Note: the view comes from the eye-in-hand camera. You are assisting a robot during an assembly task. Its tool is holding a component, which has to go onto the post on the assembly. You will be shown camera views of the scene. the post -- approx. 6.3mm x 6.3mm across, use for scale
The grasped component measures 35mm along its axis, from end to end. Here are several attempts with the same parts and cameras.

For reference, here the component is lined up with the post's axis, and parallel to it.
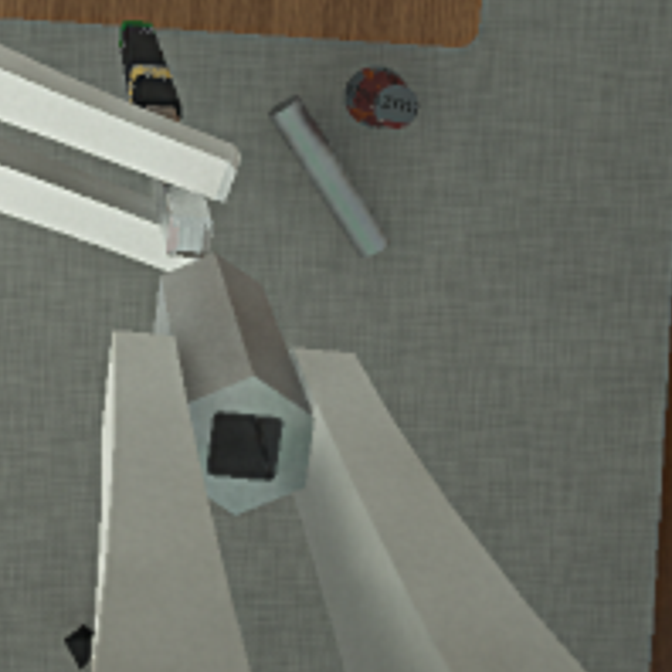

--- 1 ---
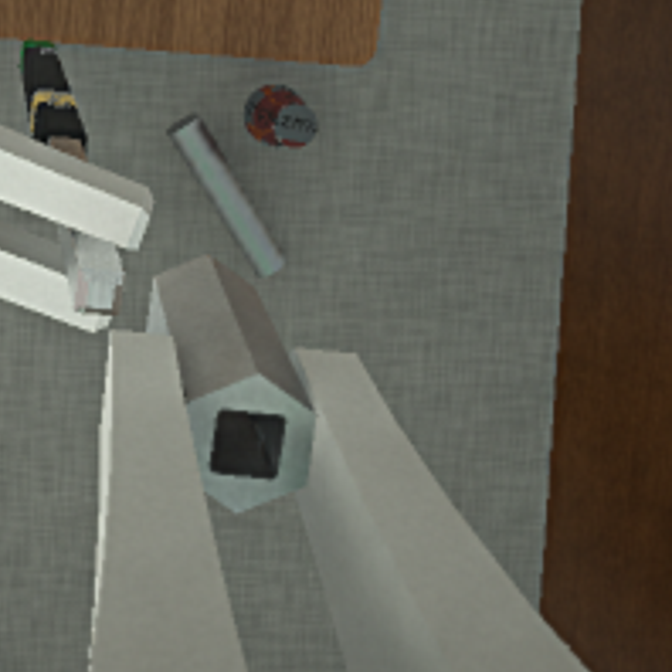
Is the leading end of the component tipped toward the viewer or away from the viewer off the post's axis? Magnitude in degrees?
Away, 1 deg
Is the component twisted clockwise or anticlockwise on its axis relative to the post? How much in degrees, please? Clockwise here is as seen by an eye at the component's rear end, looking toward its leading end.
0 deg

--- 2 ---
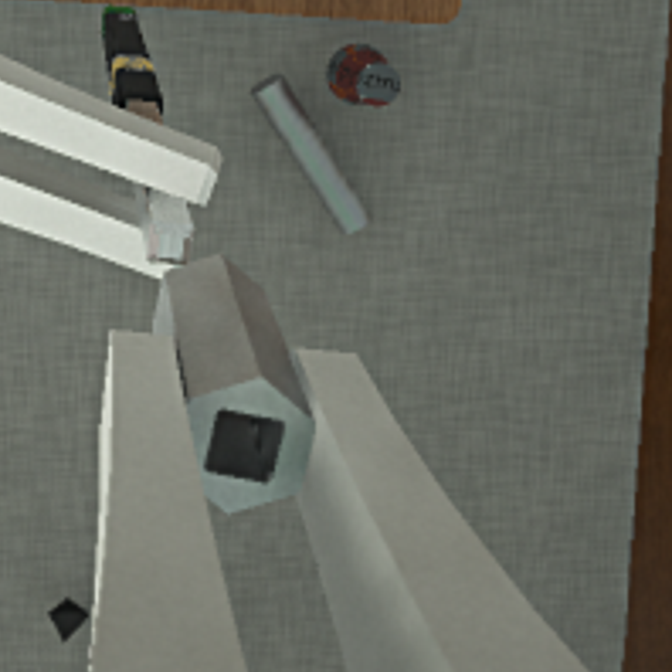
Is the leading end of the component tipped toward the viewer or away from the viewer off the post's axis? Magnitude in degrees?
Away, 2 deg
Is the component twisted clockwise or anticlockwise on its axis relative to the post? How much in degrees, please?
Clockwise, 6 deg
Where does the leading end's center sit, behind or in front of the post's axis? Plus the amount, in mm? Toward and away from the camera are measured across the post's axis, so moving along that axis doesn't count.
In front, 0.5 mm
